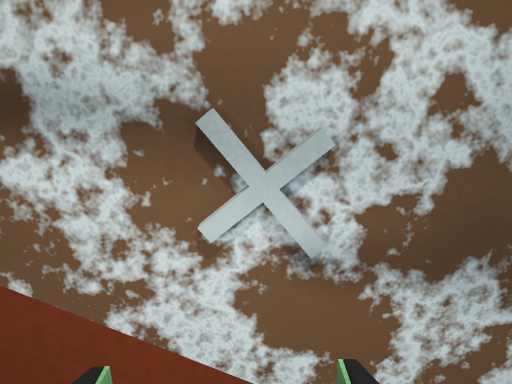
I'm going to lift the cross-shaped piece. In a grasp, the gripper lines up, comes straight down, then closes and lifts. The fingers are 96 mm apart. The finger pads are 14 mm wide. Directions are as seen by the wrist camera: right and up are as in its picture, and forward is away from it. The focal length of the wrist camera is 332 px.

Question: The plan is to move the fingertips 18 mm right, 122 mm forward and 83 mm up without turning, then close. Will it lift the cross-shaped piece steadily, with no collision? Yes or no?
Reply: Yes

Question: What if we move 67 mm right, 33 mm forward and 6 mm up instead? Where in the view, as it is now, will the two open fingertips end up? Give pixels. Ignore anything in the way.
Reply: (266, 332) and (448, 326)
